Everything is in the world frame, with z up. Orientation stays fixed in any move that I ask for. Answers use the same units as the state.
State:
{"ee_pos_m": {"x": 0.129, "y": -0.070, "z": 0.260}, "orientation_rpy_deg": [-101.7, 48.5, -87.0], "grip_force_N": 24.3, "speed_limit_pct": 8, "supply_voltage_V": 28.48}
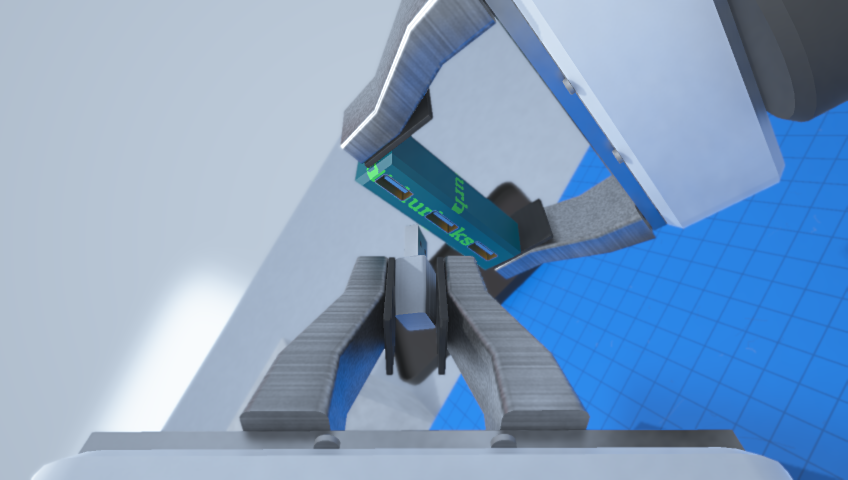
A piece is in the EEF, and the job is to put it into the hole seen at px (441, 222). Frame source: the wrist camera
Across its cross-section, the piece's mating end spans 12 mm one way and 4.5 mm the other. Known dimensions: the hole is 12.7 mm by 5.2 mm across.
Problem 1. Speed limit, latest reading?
8%

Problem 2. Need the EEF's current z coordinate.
0.260
